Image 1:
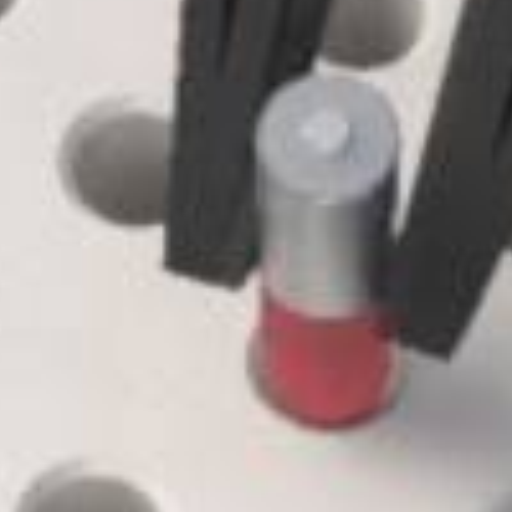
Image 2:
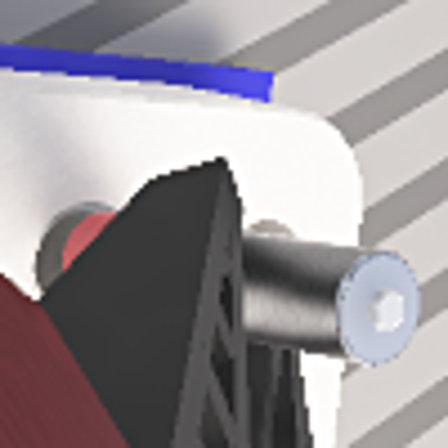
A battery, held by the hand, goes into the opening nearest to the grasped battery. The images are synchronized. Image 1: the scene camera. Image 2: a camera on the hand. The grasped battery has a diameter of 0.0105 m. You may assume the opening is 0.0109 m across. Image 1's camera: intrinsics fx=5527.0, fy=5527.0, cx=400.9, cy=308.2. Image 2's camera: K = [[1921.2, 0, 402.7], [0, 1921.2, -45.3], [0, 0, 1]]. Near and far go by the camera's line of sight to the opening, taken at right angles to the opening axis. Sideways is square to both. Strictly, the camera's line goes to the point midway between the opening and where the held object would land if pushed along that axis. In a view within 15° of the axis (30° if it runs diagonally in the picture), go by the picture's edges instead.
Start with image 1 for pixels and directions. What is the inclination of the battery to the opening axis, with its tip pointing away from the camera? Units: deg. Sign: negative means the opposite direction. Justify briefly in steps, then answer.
Tip at x=326, y=362
30 mm back along its center line: x=327, y=213
If it were straight, that would be at x=341, y=168
The difference has a component of 43.9 px closer to the camera
At about 11.49 px/mm, that's 43.9 / 11.49 = 3.8 mm
Its tail end leans asin(3.8 / 30) = 7° that way, so its tip points farther from the camera
Final answer: 7
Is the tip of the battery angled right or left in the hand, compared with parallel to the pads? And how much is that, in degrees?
0°
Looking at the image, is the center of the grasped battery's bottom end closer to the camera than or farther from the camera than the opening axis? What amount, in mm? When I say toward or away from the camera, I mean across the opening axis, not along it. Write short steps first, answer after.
Image 1: tip at x=326, y=362, opening at x=328, y=361
Image 2: tip at x=101, y=260, opening at x=85, y=263
Let g be the gap along the axis, d the offset away from image 1's camera, and s the offset to the right in image 1
s ≈ -0.2 mm
In image 1 it looks -0.1 mm out along the axis: 0.49 g + 0.87 d = -0.1
In image 2 it looks 1.4 mm out along the axis: 0.5 g - 0.41 d - 0.76 s = 1.4
Solving: g = 1.6 mm, d = -1.0 mm
Final answer: closer, 1.0 mm
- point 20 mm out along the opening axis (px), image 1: x=338, y=235
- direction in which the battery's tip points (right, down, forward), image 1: [-0.02, 0.38, 0.93]
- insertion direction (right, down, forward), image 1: [-0.05, 0.49, 0.87]
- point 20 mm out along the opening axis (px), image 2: x=180, y=298
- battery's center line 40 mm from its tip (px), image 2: x=351, y=303
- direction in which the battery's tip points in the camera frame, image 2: [-0.69, 0.02, 0.72]
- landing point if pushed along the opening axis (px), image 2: x=93, y=257
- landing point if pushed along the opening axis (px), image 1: x=325, y=372
